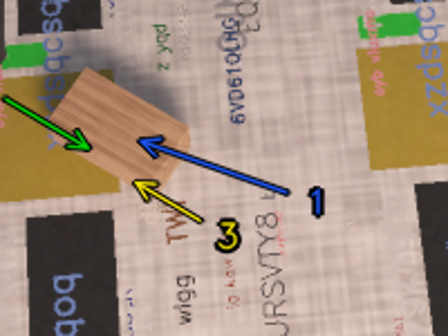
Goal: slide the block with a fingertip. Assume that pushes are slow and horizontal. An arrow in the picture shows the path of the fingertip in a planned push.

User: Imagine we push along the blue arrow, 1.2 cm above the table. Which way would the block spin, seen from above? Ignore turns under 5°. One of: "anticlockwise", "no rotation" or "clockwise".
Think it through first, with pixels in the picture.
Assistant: The push goes from (286, 192) to (141, 141).
In the picture, it goes mostly left.
The center of mass is at (120, 133).
The push's line passes through the center of mass.
Pushing left, through the center of mass, slides it with almost no turn.
Answer: no rotation
